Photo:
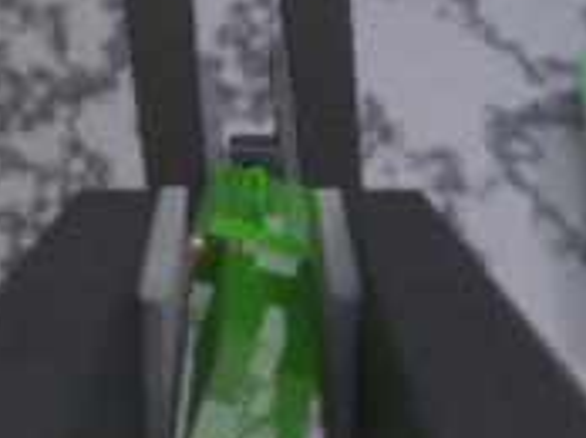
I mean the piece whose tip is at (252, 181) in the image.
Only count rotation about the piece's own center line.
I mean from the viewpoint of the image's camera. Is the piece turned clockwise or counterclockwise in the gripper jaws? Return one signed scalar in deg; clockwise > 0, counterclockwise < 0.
17
